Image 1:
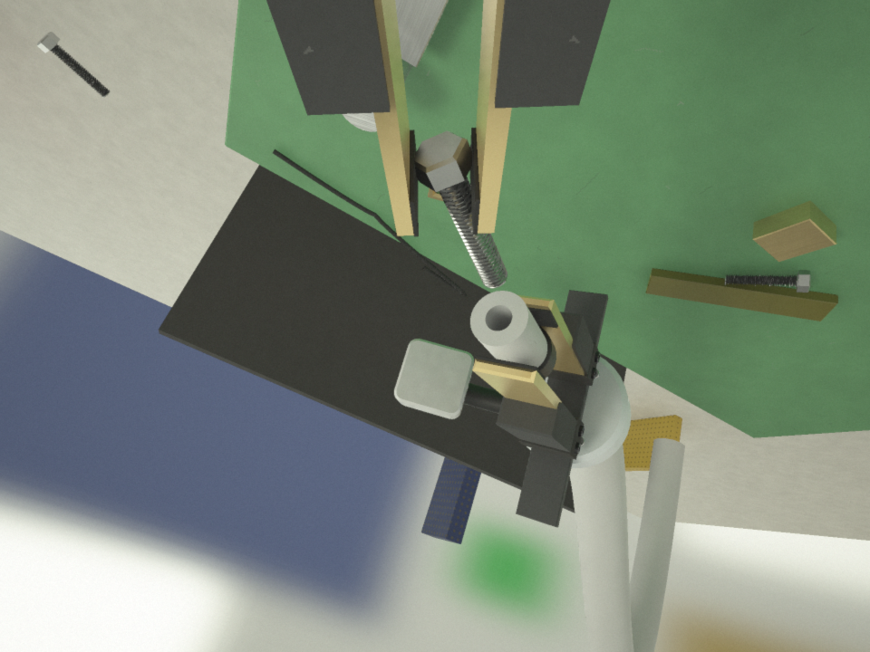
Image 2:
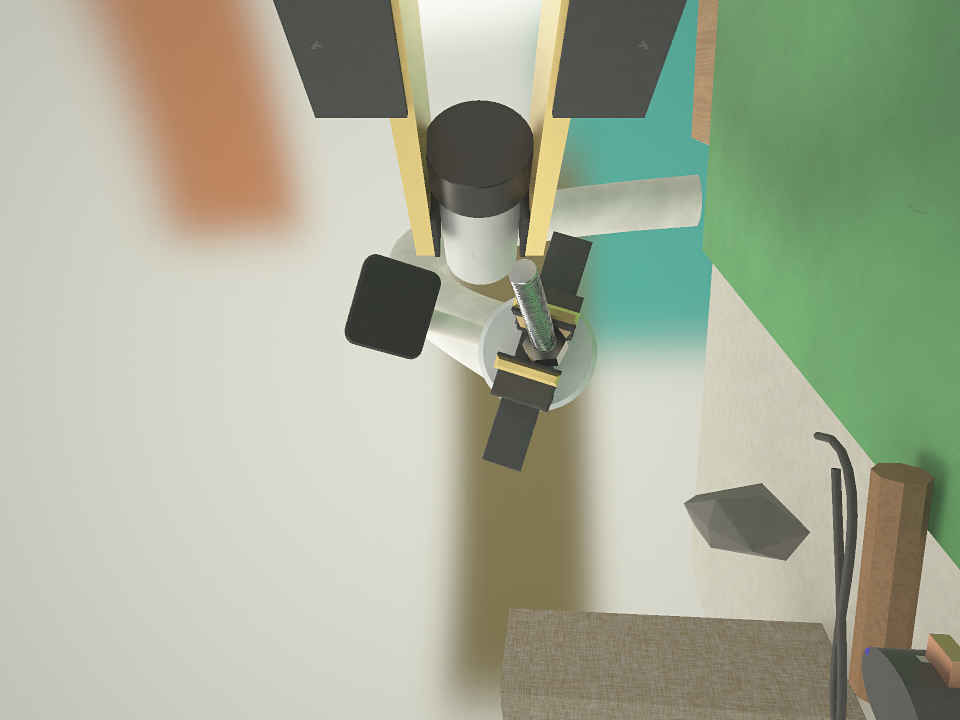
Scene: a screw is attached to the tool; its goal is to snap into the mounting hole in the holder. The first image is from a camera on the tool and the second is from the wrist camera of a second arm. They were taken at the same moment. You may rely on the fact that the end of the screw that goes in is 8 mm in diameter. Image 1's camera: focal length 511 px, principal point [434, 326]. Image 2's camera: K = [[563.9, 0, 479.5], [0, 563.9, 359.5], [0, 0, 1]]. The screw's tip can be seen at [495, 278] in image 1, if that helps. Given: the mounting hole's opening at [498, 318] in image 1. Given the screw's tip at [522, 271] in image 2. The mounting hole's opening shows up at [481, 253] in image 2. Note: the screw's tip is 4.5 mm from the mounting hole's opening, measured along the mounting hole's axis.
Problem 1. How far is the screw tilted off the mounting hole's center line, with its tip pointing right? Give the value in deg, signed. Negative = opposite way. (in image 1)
0.3
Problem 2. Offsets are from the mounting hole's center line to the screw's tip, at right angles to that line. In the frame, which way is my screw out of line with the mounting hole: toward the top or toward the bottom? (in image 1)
top
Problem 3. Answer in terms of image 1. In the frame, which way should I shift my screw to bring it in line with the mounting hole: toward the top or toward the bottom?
bottom
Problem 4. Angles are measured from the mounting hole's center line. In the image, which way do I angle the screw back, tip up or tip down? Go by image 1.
Tip up
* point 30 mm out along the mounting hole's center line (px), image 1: [466, 274]
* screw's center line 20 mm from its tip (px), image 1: [474, 232]
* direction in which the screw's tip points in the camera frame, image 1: [0.37, 0.56, 0.74]
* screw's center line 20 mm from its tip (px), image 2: [534, 309]
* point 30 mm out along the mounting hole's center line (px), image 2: [482, 306]
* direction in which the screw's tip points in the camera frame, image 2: [-0.24, -0.42, -0.88]
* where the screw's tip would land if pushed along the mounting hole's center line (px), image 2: [523, 261]
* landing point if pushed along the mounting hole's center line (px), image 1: [499, 284]
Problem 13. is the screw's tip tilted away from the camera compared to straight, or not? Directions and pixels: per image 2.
yes
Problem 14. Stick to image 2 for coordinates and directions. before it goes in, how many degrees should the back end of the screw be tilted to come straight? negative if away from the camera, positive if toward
-3.9°
